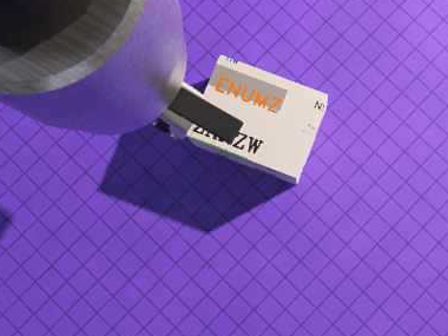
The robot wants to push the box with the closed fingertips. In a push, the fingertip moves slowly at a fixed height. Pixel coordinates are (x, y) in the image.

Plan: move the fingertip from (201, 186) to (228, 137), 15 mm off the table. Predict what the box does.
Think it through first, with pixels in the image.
In the image, it goes mostly up.
The center of mass is at (259, 121).
The push's line passes left of the center of mass.
Pushing up, left of the center of mass, turns it clockwise.
Answer: It slides, and turns clockwise by about 10° (seen from above).
